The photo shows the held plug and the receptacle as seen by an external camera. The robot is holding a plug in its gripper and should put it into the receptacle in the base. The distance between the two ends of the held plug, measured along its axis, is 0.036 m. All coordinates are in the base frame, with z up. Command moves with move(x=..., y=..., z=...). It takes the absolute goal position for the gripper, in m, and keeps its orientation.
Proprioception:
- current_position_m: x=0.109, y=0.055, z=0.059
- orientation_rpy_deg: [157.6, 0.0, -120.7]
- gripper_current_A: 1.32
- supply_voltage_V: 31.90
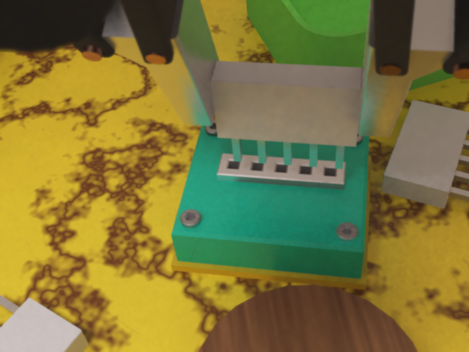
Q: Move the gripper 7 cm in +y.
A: move(x=0.109, y=0.125, z=0.059)
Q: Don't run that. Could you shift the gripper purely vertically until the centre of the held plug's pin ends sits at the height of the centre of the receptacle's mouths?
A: move(x=0.109, y=0.055, z=0.051)
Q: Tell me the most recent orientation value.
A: [157.6, 0.0, -120.7]
